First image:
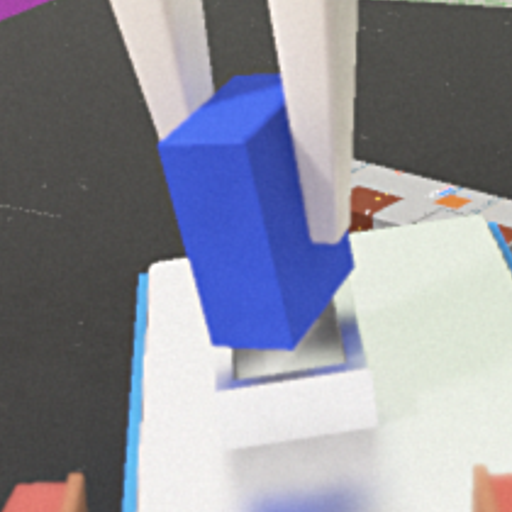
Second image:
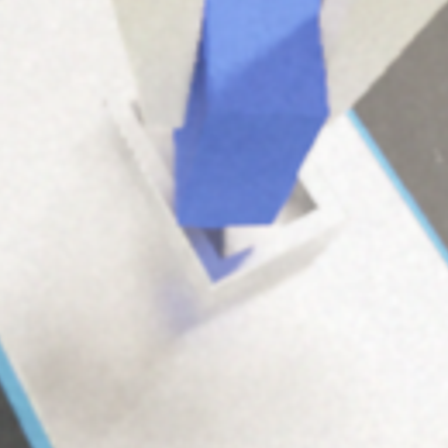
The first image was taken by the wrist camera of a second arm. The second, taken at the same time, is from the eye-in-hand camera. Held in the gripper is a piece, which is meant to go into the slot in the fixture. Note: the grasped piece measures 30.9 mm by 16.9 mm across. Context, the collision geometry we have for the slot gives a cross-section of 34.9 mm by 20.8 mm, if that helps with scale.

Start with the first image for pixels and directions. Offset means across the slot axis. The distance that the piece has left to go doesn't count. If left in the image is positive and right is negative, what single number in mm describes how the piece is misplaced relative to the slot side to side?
-1.0 mm
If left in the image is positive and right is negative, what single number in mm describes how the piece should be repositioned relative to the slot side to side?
+1.0 mm
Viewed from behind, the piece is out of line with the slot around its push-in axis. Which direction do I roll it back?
Counterclockwise
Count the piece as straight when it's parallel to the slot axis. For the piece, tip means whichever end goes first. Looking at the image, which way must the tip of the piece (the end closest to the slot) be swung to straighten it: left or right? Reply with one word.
left
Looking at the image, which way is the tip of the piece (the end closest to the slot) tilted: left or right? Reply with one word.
right
